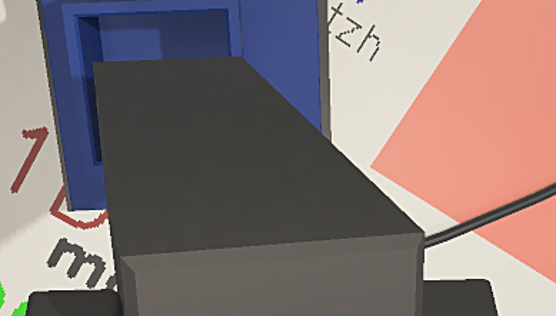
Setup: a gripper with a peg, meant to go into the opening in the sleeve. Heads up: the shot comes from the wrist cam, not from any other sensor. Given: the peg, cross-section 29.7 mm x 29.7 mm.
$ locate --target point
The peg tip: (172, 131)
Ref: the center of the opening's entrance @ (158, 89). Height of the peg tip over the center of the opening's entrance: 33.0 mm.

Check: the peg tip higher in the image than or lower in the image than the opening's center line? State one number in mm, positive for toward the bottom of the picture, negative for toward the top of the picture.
2.2
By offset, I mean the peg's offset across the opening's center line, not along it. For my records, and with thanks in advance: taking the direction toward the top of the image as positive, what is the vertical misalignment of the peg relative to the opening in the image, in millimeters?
-2.2 mm
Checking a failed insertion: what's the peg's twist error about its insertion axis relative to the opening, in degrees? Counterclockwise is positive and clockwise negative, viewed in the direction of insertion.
-2°
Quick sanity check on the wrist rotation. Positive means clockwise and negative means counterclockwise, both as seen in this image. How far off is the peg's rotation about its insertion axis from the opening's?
2°
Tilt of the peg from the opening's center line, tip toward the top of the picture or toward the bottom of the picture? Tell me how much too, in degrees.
1 deg down
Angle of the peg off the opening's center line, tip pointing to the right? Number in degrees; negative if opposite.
-9
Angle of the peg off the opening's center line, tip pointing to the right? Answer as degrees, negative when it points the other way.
-9
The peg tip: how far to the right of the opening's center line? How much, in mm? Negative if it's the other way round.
5.4
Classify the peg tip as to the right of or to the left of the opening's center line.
right
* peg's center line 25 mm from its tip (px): (185, 160)
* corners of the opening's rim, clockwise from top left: (76, 17), (225, 11), (235, 156), (96, 162)
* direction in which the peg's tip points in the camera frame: [-0.23, -0.41, 0.88]
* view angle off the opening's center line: 12 deg
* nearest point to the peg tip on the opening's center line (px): (145, 121)
